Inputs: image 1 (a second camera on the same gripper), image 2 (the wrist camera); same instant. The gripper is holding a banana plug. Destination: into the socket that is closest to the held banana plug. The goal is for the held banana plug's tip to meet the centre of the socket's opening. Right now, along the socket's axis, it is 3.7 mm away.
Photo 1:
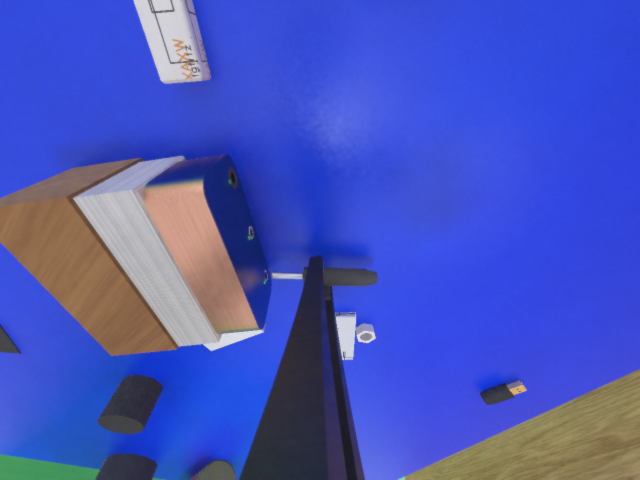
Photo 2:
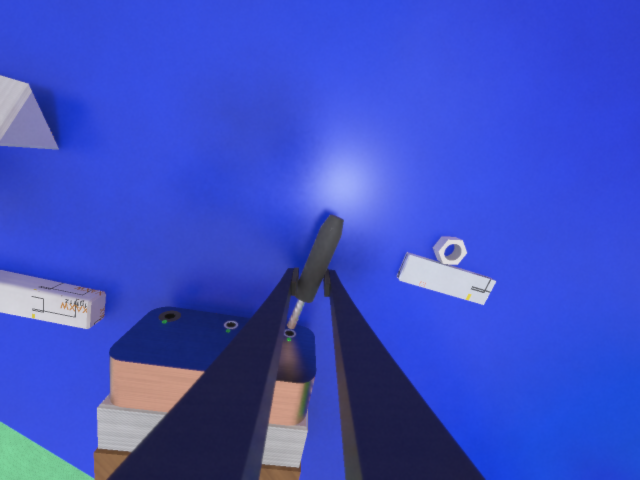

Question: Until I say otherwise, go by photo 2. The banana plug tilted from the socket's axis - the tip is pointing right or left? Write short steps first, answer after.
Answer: Tip at (290, 327)
50 mm back along its center line: (328, 237)
If it were straight, that would be at (308, 231)
The difference has a component of 20.6 px right
At about 2.2 px/mm, that's 20.6 / 2.2 = 9.4 mm
Its rear end leans asin(9.4 / 50) = 11° that way, so its tip points left
So: Left
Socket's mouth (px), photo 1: (265, 275)
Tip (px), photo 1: (271, 275)
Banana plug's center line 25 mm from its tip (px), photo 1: (315, 276)
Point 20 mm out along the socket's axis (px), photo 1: (300, 271)
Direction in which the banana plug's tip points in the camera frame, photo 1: [-1.00, -0.03, -0.04]
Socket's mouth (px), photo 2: (289, 333)
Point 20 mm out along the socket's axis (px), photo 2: (296, 298)
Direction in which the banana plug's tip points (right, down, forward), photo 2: [-0.37, 0.90, 0.23]
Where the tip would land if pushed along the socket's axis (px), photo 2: (289, 333)
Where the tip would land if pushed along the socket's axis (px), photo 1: (265, 275)
